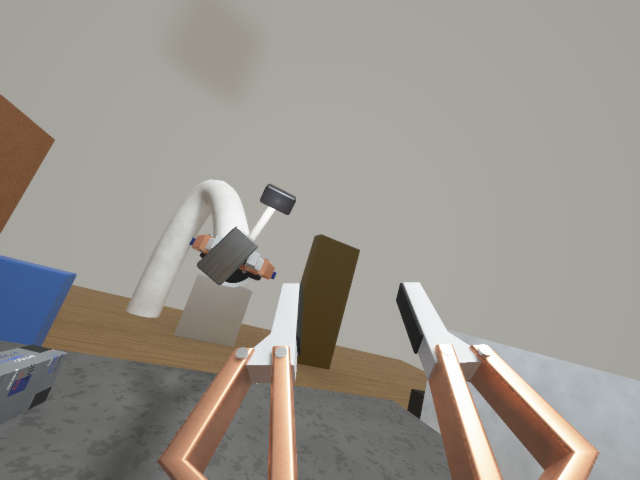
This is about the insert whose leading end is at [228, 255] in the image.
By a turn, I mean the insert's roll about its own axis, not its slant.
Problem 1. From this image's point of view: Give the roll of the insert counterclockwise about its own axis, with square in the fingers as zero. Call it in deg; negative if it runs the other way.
-19
